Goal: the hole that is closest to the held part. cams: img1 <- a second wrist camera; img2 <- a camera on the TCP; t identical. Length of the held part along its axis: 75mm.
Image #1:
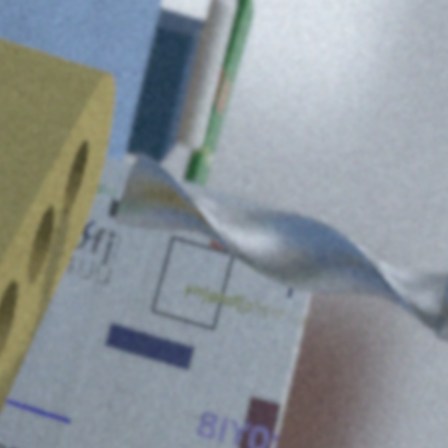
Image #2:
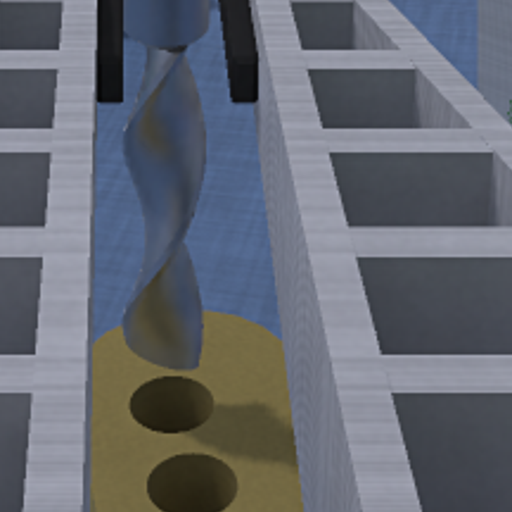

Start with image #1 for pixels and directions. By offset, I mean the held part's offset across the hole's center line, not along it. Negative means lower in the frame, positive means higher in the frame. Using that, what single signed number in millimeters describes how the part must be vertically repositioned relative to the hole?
-1 mm

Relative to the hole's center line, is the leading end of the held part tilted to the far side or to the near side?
far side

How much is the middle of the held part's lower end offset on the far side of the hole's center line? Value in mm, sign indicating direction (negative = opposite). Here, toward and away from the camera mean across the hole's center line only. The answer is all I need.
-1
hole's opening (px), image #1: x=75, y=177
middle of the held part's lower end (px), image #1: x=127, y=187
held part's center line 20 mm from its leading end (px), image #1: x=278, y=244
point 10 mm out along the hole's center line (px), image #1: x=151, y=200
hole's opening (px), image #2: x=171, y=403
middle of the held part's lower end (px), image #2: x=162, y=352
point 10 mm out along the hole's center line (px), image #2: x=168, y=327
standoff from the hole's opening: 7 mm
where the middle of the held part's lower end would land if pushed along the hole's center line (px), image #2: x=164, y=404
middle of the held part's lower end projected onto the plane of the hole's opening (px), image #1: x=76, y=171

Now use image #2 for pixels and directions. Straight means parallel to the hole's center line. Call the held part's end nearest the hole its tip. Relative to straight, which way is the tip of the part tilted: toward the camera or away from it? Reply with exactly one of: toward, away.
away

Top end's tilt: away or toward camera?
toward
